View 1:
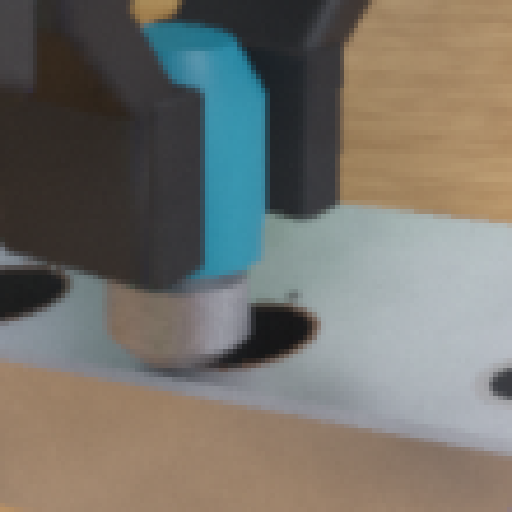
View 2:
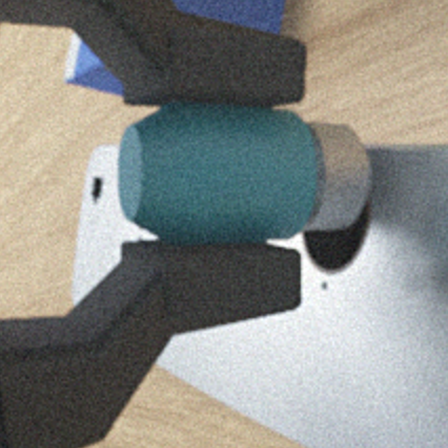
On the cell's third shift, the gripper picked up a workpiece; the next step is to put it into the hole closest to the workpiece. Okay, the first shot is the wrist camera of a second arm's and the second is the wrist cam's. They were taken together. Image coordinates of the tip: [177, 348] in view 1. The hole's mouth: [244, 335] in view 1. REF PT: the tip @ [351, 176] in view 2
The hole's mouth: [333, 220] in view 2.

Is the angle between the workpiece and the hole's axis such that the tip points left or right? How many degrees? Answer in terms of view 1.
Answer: left, 10°
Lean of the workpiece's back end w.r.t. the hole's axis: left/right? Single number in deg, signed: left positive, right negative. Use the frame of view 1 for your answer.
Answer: -10
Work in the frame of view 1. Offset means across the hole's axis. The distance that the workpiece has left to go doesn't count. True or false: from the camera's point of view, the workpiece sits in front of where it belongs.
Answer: True
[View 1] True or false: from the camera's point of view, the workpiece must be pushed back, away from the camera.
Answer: True
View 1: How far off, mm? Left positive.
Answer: 9 mm
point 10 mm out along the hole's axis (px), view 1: [231, 268]
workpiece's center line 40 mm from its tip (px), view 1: [175, 47]
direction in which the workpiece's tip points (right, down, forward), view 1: [-0.08, 0.88, 0.46]
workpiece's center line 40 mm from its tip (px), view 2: [136, 173]
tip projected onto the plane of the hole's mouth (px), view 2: [356, 177]
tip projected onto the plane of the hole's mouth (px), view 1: [179, 357]
